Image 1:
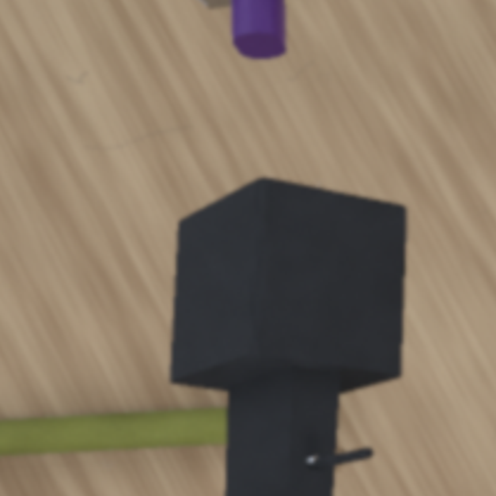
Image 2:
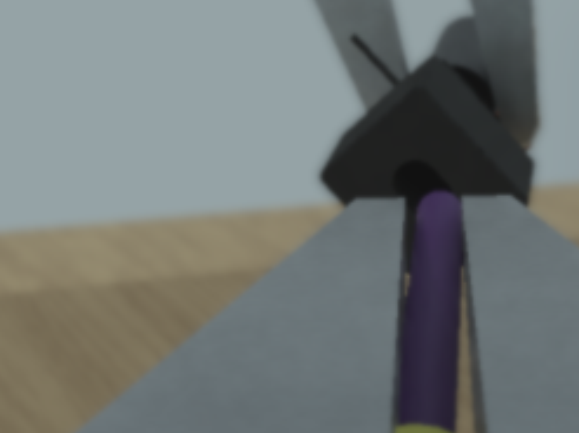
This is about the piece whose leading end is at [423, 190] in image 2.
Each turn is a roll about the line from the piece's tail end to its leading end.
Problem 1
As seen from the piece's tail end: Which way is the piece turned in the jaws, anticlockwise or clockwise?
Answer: Clockwise
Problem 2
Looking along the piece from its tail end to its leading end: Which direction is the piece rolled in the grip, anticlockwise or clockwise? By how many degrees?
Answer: 28° clockwise
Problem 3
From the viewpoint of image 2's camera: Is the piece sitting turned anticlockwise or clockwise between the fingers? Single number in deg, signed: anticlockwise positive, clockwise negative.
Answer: 28
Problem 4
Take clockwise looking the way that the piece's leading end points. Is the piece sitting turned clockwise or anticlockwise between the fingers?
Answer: Clockwise
